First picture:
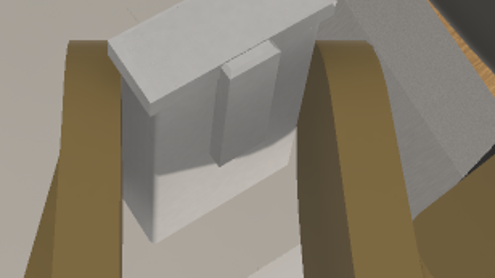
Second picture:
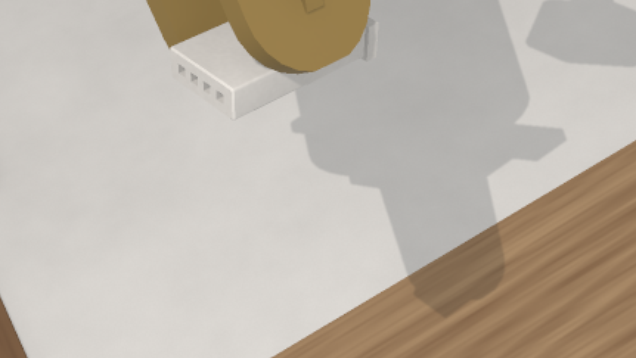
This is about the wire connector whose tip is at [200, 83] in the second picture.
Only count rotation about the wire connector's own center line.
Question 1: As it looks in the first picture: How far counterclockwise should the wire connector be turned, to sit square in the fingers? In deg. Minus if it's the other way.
-31
